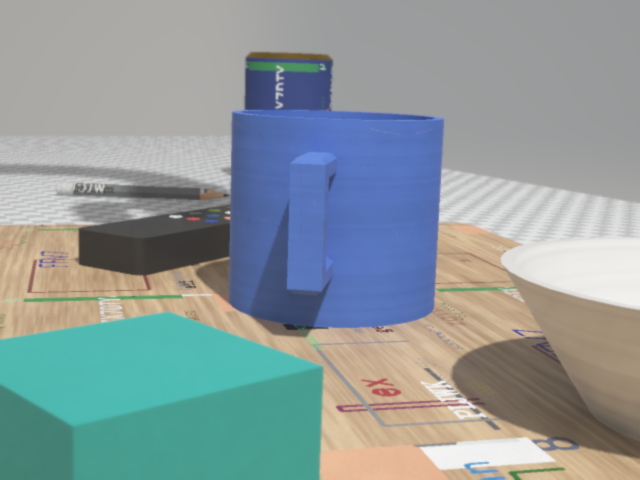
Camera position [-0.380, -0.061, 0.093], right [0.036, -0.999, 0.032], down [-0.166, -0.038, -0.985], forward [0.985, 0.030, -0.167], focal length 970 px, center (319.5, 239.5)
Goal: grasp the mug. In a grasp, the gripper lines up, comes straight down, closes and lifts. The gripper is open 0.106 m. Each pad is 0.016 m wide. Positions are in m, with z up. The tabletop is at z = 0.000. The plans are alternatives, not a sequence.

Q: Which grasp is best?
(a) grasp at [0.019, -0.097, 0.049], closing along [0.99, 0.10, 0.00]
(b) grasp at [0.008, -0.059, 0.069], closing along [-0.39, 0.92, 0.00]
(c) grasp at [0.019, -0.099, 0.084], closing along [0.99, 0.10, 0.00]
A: (b)

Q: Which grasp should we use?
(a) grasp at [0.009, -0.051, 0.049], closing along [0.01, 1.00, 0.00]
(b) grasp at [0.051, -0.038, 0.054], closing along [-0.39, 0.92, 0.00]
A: (a)

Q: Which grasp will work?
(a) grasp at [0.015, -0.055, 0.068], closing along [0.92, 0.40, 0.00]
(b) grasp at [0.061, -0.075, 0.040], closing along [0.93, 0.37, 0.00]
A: (a)

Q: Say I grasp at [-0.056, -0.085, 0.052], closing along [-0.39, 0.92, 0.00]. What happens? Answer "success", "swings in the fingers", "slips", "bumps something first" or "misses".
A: misses

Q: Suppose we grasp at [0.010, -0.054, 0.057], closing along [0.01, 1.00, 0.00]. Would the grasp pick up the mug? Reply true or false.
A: true

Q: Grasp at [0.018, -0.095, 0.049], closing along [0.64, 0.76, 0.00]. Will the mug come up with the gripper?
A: No.

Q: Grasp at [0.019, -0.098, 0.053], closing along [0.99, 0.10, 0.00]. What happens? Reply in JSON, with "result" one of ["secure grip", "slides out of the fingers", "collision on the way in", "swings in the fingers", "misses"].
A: {"result": "slides out of the fingers"}

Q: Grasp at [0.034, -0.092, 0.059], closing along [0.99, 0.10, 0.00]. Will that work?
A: No

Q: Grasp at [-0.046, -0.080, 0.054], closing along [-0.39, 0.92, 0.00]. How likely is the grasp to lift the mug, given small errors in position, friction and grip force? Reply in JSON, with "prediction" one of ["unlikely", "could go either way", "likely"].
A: {"prediction": "could go either way"}
